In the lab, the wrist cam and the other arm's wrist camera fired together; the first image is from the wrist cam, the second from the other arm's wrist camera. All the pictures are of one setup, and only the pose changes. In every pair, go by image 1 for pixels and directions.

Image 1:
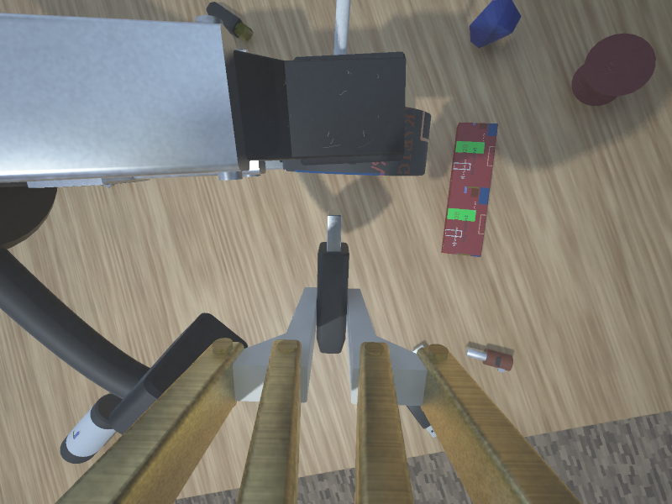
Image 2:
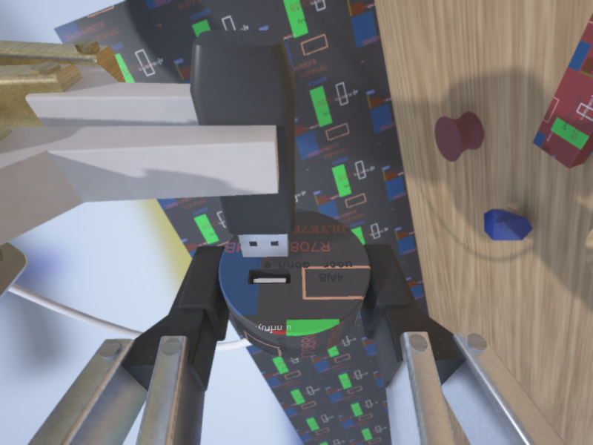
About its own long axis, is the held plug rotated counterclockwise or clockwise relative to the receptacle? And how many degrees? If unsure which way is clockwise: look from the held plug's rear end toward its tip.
0.0°
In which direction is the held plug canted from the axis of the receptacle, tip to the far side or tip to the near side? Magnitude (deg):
0.0°
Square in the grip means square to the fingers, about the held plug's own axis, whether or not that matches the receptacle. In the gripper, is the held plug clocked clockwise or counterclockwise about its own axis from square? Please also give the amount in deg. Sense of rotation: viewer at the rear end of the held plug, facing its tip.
0.0°
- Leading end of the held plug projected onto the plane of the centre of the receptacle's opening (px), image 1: (336, 172)

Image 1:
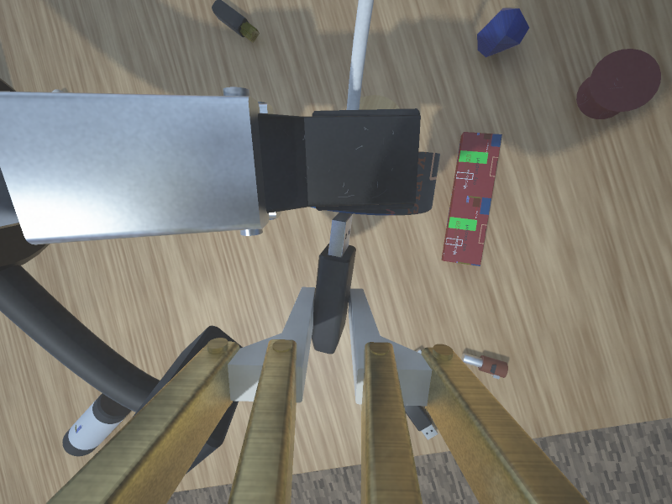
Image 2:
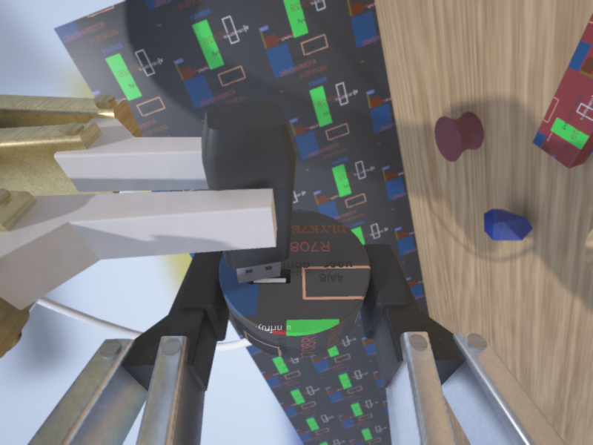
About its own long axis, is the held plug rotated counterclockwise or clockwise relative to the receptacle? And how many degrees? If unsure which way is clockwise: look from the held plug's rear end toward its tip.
Counterclockwise, 12.5°
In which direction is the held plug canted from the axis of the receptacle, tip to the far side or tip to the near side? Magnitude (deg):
Near side, 3.4°
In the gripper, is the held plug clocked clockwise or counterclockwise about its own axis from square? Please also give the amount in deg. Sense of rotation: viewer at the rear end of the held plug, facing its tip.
Counterclockwise, 12.7°
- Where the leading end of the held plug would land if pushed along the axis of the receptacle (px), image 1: (343, 206)

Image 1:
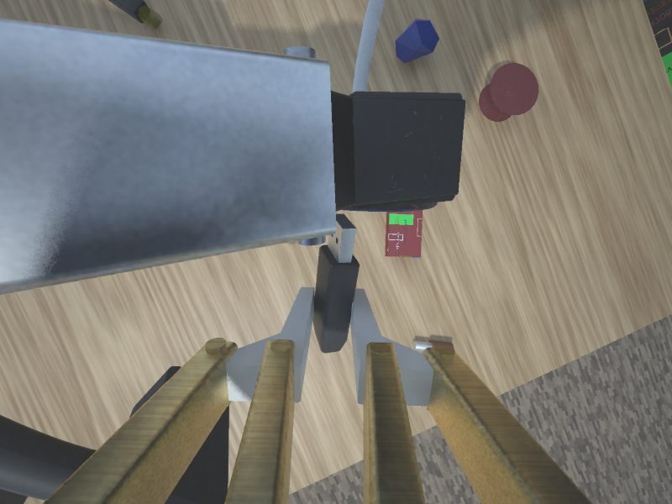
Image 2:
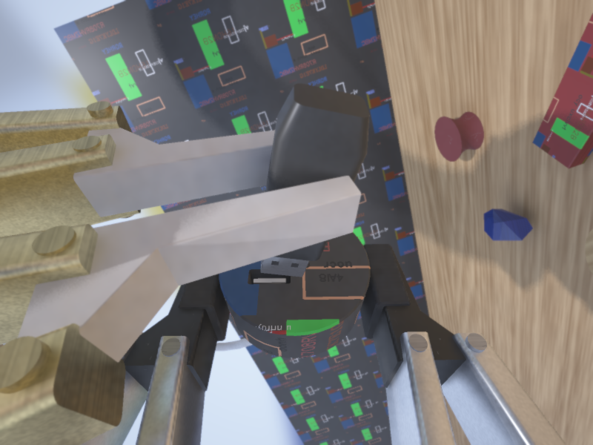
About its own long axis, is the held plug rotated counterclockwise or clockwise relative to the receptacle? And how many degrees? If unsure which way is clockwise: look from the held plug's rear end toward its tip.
Clockwise, 0.7°
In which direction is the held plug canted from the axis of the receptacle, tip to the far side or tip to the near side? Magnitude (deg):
Near side, 10.2°
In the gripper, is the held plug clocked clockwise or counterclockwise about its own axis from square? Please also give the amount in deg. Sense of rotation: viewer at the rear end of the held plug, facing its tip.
Clockwise, 17.3°
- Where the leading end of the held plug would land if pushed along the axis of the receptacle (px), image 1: (344, 202)

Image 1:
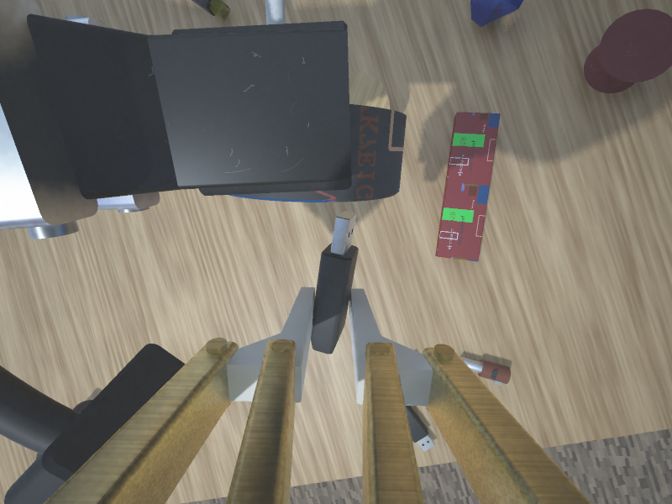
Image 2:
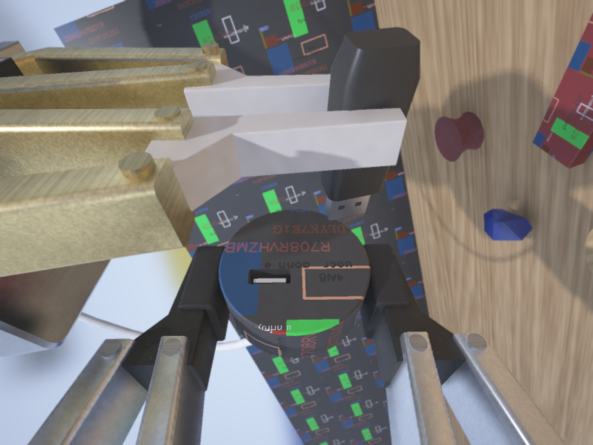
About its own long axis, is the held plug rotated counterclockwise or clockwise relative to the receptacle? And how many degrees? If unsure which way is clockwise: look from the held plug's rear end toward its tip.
Counterclockwise, 14.1°
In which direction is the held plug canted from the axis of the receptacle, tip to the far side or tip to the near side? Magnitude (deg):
Near side, 0.4°
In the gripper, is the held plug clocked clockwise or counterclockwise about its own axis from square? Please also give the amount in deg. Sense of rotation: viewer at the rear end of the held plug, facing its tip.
Counterclockwise, 14.1°
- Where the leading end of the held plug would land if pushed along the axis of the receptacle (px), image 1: (348, 182)
